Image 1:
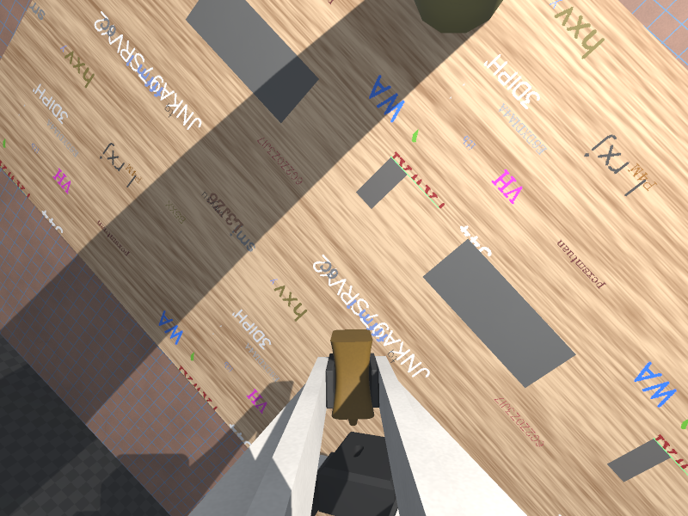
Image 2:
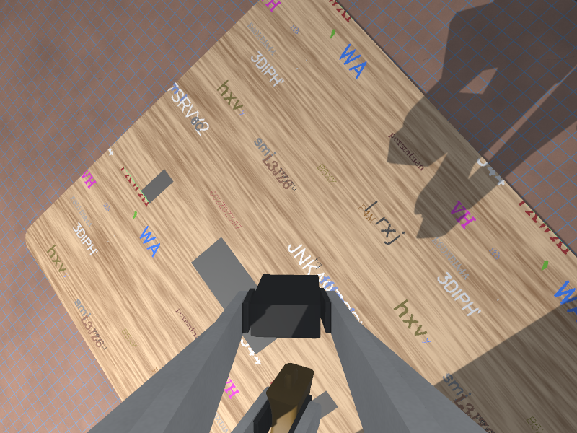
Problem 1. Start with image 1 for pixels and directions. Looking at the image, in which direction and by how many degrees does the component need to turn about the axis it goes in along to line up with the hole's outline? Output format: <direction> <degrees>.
clockwise 21

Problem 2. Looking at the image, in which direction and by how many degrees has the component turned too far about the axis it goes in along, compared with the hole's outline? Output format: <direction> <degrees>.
counterclockwise 21

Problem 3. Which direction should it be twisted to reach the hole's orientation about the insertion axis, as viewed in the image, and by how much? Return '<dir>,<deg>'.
clockwise,21

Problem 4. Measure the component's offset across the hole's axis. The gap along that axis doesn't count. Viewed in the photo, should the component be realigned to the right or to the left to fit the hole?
Right

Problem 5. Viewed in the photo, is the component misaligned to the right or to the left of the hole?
Left

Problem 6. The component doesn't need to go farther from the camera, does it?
Yes, it does.

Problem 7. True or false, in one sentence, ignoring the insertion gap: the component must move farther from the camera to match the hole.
True, it must move farther from the camera.

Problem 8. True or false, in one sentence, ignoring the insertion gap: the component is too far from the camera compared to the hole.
False, it is not too far from the camera.
